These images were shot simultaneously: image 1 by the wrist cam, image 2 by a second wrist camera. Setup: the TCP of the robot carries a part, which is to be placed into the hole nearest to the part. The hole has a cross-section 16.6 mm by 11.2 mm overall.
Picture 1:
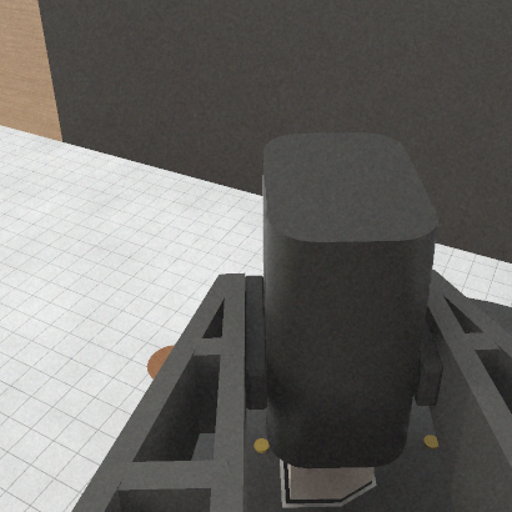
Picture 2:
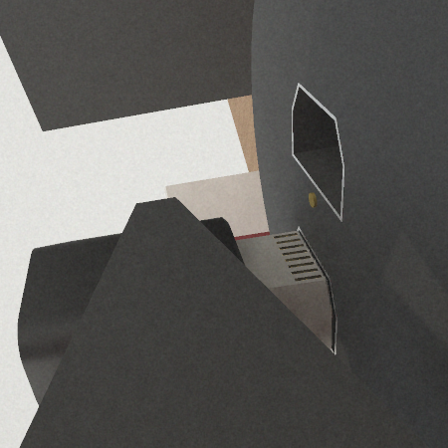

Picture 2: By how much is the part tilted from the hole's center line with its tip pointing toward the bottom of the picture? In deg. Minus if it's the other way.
0
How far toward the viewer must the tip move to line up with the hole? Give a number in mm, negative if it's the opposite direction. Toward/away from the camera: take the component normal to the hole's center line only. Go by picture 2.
-0.2
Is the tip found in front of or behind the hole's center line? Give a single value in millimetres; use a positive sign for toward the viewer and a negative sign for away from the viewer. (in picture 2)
0.2
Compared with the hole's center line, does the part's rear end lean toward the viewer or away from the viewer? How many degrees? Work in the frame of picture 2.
0 degrees
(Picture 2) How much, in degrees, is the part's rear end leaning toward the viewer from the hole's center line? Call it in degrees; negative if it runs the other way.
0
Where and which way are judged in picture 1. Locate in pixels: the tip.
[325, 444]
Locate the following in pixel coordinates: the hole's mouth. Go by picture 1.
[323, 445]
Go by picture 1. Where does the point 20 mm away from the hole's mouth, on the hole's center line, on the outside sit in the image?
[330, 334]
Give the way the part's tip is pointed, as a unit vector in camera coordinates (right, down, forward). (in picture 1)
[0.01, 0.87, 0.49]
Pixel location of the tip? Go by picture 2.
[311, 281]
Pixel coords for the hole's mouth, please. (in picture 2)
[313, 283]
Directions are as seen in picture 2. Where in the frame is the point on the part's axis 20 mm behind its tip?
[176, 301]
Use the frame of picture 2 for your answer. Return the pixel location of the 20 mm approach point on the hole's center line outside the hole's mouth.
[178, 303]
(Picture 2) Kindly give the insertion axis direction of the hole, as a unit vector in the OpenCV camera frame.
[0.98, -0.17, -0.07]
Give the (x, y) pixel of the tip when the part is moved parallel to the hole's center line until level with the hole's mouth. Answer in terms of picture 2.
[313, 281]
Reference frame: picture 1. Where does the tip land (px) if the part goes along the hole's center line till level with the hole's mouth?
[325, 445]
